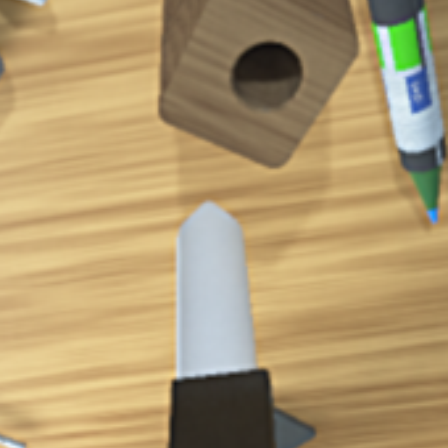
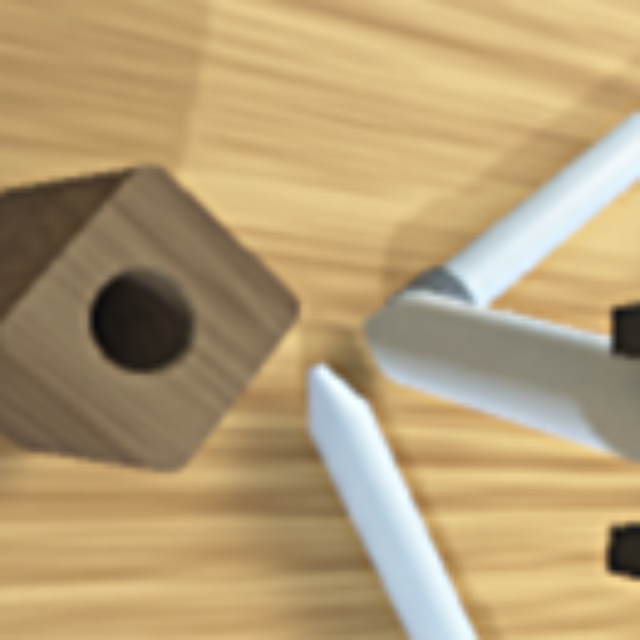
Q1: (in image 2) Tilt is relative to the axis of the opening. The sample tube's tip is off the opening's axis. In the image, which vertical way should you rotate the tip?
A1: Down
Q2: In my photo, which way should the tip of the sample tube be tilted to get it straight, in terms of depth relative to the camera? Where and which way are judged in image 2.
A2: Toward the camera
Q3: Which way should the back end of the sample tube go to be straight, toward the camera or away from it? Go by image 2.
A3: Away from the camera, by 3°.
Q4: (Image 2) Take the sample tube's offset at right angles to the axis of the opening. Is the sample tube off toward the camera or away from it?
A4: away
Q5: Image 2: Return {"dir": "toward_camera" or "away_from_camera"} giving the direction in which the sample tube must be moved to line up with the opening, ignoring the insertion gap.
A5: {"dir": "toward_camera"}
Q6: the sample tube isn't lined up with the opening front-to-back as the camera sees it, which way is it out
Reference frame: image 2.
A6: back, away from the camera
